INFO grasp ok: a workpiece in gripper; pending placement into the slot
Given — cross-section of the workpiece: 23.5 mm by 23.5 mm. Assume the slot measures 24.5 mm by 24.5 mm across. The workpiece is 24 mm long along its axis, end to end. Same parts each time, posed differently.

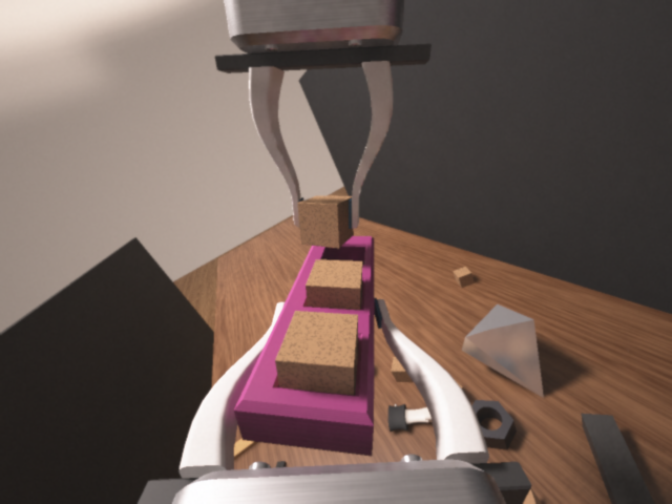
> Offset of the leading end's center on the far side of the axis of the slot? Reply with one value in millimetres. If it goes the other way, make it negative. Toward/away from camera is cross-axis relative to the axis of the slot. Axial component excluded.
0.7
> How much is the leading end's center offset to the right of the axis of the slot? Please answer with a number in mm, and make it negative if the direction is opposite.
-9.6
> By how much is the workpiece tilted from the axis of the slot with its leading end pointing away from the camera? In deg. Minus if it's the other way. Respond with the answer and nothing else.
-6
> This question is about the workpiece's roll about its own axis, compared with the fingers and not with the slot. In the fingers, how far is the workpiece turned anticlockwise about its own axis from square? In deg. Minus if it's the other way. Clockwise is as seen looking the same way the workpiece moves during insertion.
-16
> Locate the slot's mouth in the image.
(344, 252)

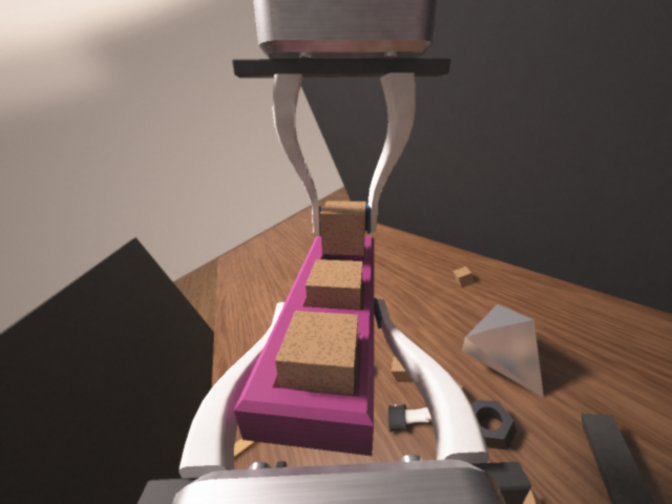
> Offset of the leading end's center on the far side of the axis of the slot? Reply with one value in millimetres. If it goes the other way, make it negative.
-0.3
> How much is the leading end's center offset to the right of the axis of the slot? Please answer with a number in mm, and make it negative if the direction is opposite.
0.0
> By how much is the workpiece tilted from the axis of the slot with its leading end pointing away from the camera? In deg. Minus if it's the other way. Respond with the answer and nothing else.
0
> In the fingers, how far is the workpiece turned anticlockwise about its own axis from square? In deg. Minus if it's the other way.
-13
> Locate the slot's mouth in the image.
(344, 252)

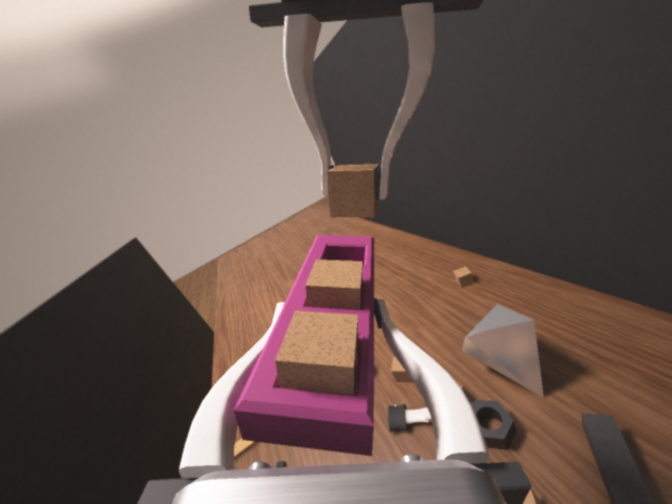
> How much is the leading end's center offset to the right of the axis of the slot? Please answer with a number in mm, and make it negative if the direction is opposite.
6.4
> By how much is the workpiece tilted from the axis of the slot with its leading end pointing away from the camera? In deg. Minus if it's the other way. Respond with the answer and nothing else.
-3
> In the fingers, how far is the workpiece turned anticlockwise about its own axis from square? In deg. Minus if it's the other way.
0
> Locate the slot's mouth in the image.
(344, 252)

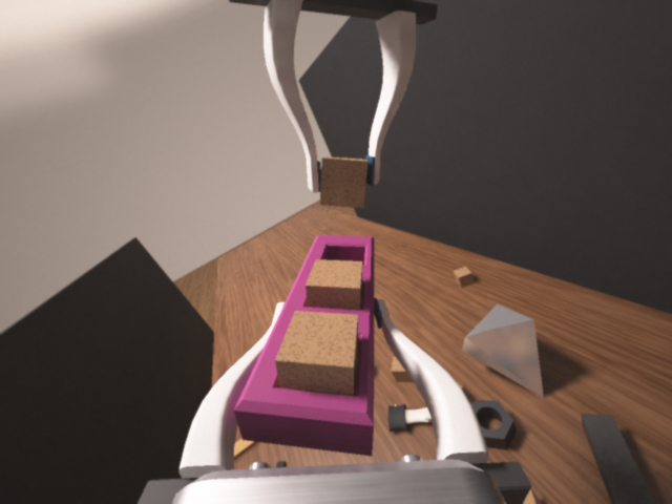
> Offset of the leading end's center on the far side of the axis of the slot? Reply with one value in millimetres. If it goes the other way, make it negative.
5.7
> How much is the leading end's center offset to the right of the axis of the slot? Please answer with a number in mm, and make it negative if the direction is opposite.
-0.7
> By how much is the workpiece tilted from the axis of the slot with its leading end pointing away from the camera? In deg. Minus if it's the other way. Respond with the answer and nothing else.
-6
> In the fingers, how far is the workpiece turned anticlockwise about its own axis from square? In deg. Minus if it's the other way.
-29
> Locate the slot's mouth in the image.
(344, 252)

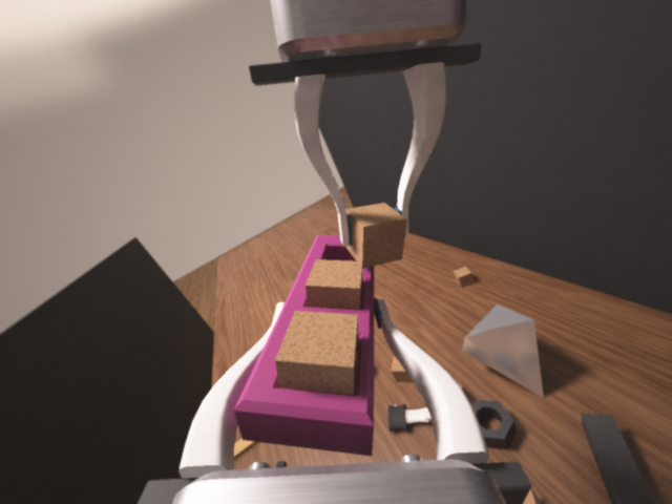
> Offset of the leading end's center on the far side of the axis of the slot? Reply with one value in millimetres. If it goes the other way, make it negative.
-9.5
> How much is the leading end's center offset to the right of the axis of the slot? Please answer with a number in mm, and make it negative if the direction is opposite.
16.5
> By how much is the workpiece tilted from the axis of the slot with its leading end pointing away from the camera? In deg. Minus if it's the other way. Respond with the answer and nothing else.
5
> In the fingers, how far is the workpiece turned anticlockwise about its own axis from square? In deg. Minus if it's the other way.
11
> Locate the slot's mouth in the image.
(344, 252)

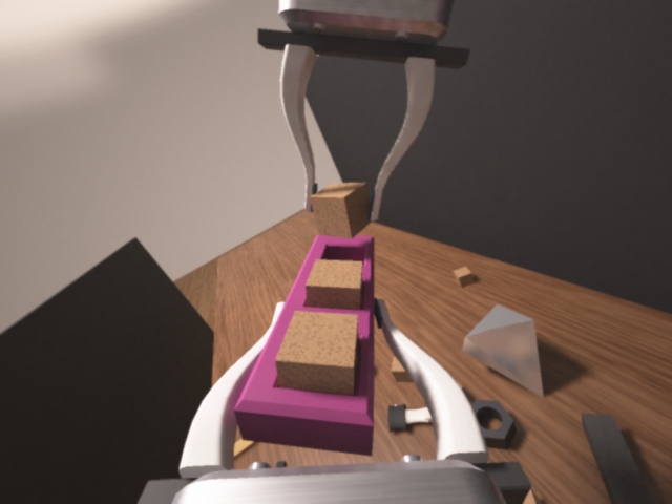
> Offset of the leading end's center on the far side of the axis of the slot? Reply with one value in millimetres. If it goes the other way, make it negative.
5.6
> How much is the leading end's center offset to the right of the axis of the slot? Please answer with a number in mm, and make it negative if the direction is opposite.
0.9
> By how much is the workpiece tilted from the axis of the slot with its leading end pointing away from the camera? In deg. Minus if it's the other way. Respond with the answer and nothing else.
2
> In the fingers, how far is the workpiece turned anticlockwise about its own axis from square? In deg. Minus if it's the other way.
-28
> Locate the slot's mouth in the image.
(344, 252)

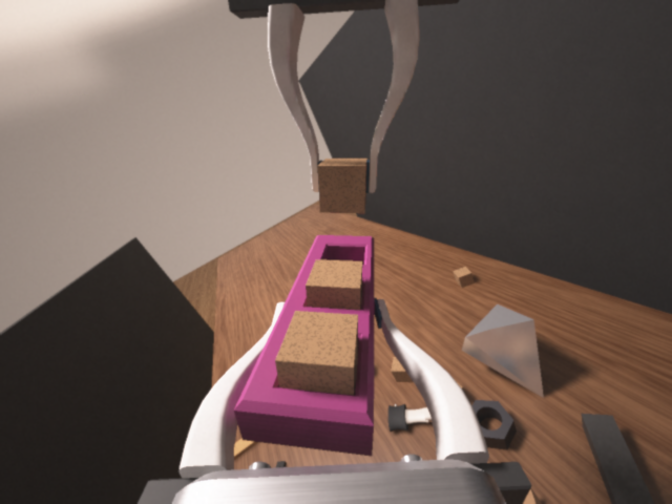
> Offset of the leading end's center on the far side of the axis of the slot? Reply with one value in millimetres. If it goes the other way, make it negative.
0.0
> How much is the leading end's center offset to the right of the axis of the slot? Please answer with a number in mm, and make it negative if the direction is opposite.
0.0
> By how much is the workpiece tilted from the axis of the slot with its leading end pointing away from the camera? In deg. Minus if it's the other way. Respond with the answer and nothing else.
0
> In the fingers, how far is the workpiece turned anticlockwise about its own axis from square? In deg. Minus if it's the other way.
0
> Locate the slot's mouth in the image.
(344, 252)

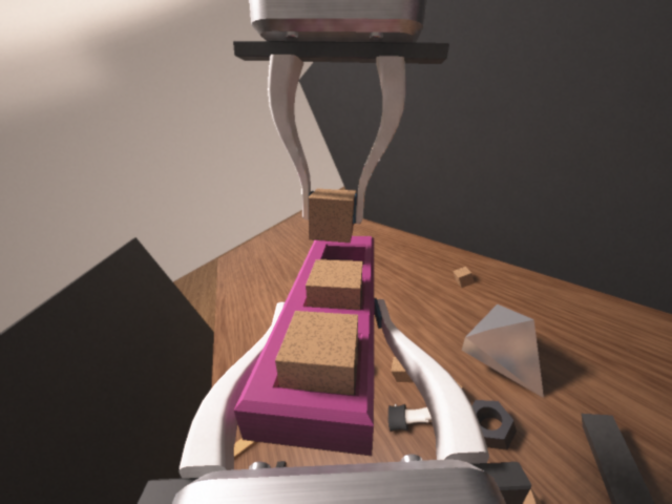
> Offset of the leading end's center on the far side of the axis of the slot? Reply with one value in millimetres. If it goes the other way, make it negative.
1.8
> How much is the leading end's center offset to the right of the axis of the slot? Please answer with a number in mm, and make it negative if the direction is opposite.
-7.3
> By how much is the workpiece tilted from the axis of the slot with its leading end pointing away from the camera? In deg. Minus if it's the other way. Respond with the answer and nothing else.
-2
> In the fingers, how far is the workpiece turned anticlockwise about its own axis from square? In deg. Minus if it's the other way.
0
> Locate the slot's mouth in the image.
(344, 252)
